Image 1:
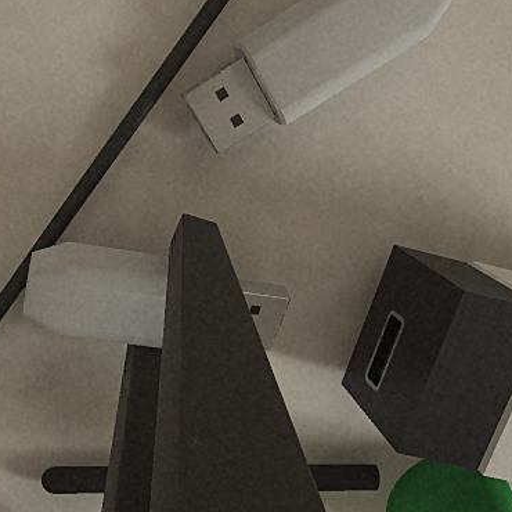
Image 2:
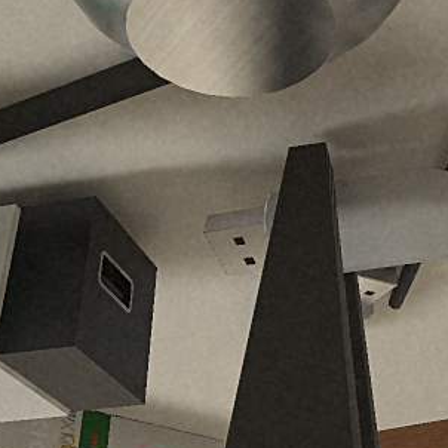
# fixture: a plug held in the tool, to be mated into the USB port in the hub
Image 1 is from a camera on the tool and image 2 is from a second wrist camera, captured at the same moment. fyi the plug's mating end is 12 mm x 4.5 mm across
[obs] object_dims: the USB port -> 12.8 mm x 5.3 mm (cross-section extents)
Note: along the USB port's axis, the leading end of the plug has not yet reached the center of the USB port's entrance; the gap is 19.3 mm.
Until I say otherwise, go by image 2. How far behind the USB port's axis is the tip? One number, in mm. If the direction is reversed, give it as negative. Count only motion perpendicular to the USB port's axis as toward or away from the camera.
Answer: 2.2
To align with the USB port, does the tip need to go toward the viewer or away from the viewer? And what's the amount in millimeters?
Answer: toward, 2.2 mm
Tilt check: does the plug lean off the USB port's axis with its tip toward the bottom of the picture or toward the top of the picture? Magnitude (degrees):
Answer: down, 1°
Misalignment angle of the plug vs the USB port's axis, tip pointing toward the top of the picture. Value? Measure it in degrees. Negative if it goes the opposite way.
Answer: -1
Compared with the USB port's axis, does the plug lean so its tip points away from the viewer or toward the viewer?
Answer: away
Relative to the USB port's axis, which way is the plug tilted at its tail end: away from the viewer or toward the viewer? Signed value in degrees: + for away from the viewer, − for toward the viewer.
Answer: -5
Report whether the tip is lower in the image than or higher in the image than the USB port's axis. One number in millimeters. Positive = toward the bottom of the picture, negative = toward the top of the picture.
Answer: -4.1
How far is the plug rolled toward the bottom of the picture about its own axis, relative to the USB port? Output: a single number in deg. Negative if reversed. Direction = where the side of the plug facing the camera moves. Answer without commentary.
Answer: -16
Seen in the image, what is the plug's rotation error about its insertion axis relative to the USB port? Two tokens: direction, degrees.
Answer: clockwise 16
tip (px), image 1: (277, 318)
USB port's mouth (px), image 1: (384, 350)
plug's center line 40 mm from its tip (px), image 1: (62, 288)
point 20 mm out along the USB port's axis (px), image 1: (281, 326)
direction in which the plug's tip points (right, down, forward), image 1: [0.98, 0.14, 0.14]
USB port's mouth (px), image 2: (116, 282)
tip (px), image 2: (217, 246)
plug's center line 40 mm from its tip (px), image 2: (435, 212)
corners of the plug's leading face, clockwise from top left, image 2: (207, 214), (231, 259), (227, 277), (202, 232)
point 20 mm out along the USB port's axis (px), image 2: (219, 269)
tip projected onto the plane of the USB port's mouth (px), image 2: (118, 259)
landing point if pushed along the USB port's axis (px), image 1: (374, 341)
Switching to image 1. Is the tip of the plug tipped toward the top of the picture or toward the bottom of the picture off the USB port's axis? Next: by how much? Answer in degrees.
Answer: up, 5°
